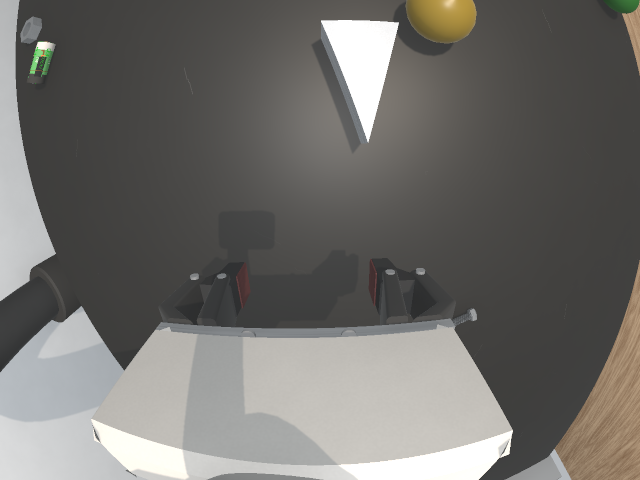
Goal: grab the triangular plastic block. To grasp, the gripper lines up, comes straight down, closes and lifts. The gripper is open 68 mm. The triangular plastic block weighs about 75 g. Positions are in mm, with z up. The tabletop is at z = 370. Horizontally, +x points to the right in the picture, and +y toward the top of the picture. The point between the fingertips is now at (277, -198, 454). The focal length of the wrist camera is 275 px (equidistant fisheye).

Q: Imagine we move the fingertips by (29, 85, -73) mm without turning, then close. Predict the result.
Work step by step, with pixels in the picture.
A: Open fingertips: (305, 127) and (395, 127)
Their height above the table: 11 mm
Way in: clear.
The fingers overlap it by 24 mm from their tips.
Width at the pads: 12 mm
Once gripped, the pads press on it about 15° from head-on.
Weight: about 75 g
Center of mass: (360, 65), 47 mm horizontally from the middle of where it's gripped
The pads can hold that.
Answer: It's held firmly, and lifts cleanly.
